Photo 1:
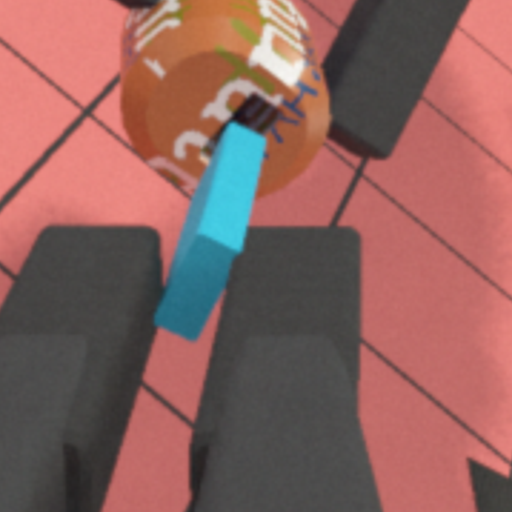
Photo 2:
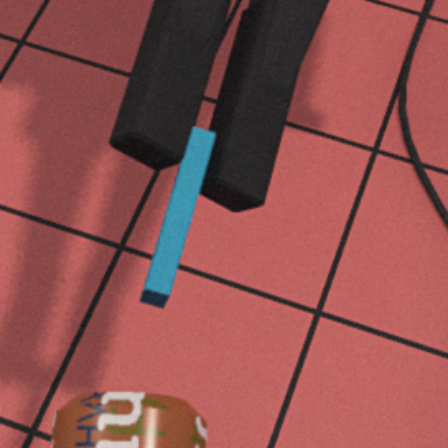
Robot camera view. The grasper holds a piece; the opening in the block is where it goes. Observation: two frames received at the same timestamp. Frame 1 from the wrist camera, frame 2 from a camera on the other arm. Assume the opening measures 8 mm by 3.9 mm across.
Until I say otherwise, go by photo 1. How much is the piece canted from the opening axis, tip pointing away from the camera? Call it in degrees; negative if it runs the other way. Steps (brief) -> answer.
Tip at (228, 169)
20 mm back along its center line: (202, 265)
If it were straight, that would be at (245, 301)
The difference has a component of 38.0 px toward the camera
At about 12.07 px/mm, that's 38.0 / 12.07 = 3.1 mm
Its tail end leans asin(3.1 / 20) = 9° that way, so its tip points away from the camera
Final answer: 9
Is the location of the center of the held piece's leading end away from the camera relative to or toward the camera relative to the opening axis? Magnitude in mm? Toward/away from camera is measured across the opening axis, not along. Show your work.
Photo 1: tip at (228, 169), opening at (241, 134)
Photo 2: tip at (154, 298), opening at (118, 402)
Let g be the gap along the axis, d the offset away from photo 1's camera, and s the offset to the right in photo 1
s ≈ -1.5 mm
In photo 1 it looks 2.7 mm out along the axis: 0.46 g + 0.89 d + 0.01 s = 2.7
In photo 2 it looks 13.9 mm out along the axis: 0.98 g - 0.16 d + 0.12 s = 13.9
Solving: g = 13.7 mm, d = -4.0 mm
Final answer: Toward, 4.0 mm
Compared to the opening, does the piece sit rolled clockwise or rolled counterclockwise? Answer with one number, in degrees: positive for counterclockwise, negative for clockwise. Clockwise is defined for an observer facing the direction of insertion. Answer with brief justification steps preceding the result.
Across its tip, its midline runs from (210, 160) to (247, 178)
Matched to the opening, that would run from (213, 156) to (244, 182)
So it's rolled about 14° counterclockwise
Final answer: 14
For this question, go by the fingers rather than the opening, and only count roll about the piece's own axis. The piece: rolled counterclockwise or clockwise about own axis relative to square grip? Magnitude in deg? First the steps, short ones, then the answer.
Across its tip, its midline runs from (210, 160) to (247, 178)
Square in the fingers, that would run from (208, 169) to (249, 169)
So it's rolled about 27° clockwise
Final answer: Clockwise, 27 deg
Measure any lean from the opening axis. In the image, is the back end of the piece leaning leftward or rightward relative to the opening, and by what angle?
Leftward, 8°
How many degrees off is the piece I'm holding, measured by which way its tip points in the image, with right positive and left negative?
8°
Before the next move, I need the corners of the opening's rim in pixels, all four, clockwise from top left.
(253, 91), (285, 115), (229, 177), (197, 154)
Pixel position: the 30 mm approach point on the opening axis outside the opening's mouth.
(267, 316)
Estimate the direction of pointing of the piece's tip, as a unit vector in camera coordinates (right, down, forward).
[0.04, -0.20, 0.98]
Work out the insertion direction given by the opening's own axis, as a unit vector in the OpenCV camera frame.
[-0.11, -0.33, 0.94]
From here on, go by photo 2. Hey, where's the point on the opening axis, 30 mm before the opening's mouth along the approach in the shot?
(135, 191)
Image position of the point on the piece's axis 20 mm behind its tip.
(192, 165)
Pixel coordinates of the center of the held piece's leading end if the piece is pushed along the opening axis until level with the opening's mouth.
(147, 400)
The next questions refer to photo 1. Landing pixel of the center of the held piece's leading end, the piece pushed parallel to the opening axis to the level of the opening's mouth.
(219, 97)
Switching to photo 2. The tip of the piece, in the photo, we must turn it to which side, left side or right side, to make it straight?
right
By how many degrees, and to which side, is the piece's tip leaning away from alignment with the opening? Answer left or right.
12 degrees, left
